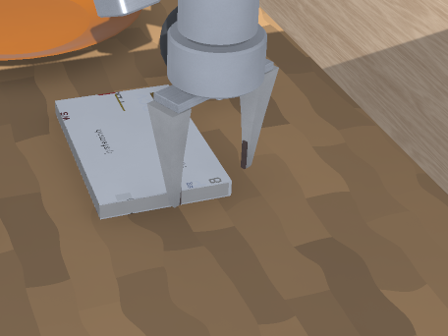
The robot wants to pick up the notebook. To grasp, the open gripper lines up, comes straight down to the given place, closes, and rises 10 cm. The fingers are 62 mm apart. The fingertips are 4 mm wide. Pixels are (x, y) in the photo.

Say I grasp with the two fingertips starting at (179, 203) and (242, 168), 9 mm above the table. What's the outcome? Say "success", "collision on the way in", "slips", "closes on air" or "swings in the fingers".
slips
